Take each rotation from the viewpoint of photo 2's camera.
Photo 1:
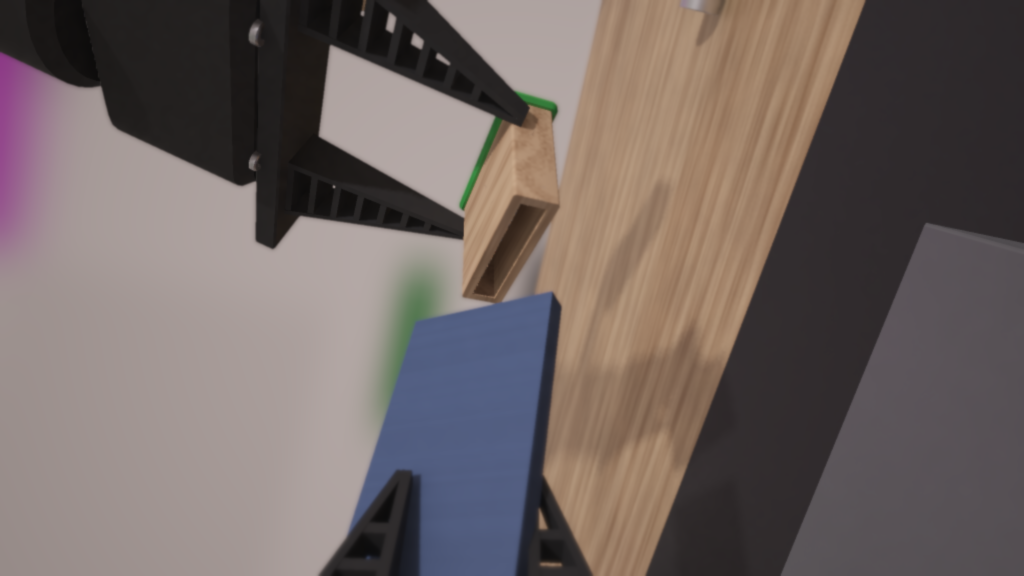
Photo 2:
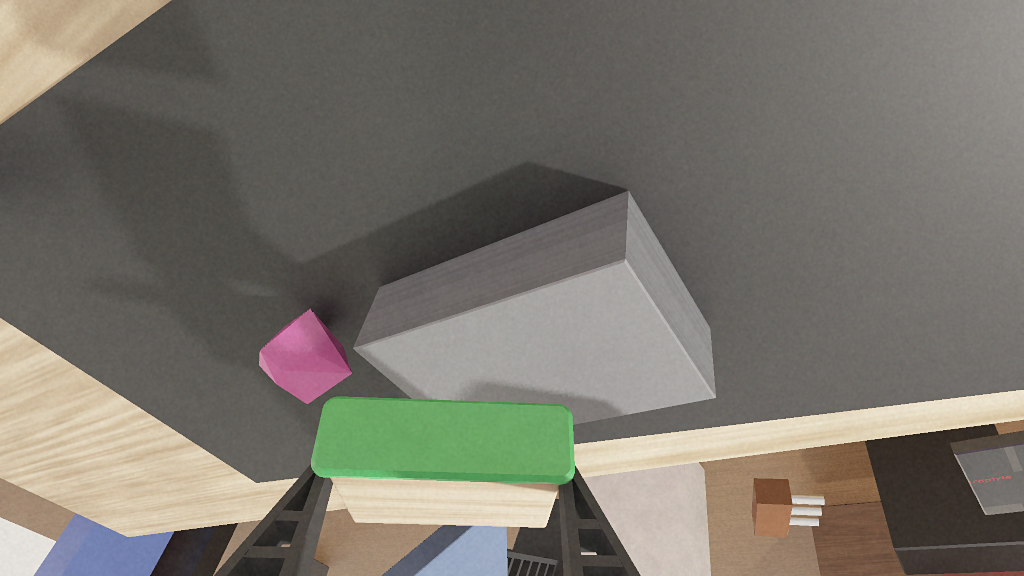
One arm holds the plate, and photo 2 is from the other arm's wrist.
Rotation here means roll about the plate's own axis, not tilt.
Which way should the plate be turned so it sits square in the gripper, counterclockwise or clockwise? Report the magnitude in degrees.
counterclockwise, 28 deg

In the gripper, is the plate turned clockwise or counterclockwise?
clockwise
